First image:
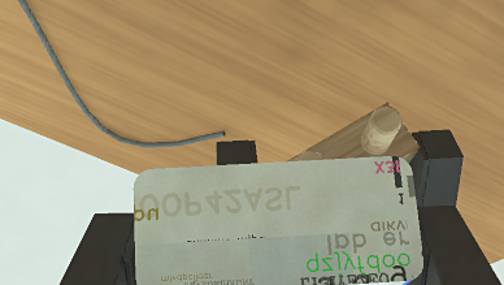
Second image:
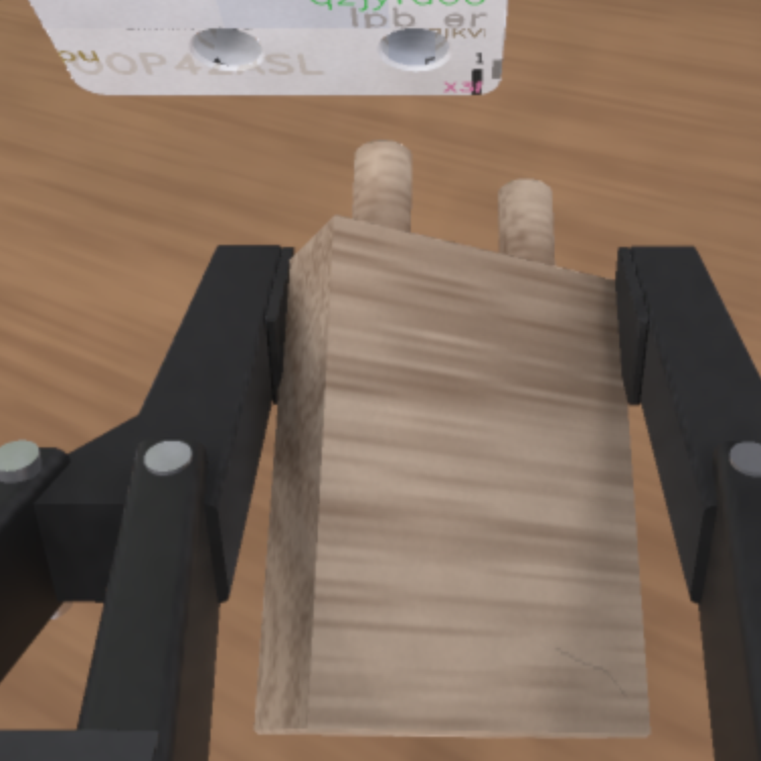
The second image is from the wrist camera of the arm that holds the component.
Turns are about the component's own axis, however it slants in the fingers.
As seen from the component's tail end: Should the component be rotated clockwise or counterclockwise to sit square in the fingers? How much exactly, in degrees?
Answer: Counterclockwise, 28°
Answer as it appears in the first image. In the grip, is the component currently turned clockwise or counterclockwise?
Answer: Counterclockwise
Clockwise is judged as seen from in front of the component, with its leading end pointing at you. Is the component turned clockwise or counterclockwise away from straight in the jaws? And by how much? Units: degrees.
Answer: Counterclockwise, 28°
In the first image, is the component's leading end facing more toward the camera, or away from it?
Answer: Toward
